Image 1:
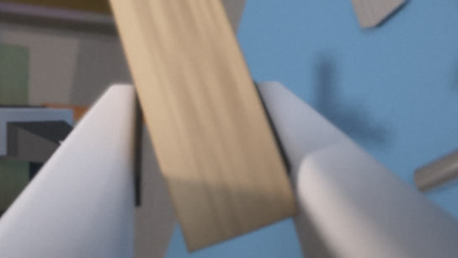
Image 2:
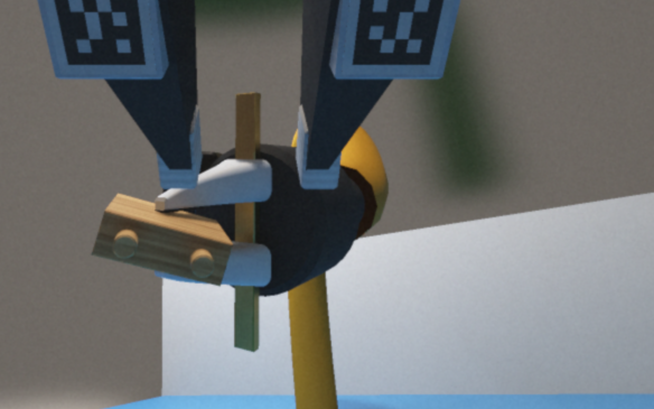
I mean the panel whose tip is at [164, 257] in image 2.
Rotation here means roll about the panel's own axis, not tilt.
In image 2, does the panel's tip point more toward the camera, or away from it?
toward
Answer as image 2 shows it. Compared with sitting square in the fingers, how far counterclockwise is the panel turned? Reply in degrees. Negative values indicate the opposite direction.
-16
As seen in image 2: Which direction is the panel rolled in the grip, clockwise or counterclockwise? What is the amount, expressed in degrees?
clockwise, 16°
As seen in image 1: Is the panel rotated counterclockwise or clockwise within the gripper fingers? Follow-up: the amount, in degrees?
counterclockwise, 16°
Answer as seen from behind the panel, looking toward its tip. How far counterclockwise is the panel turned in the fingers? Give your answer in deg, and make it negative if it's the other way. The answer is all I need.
+16
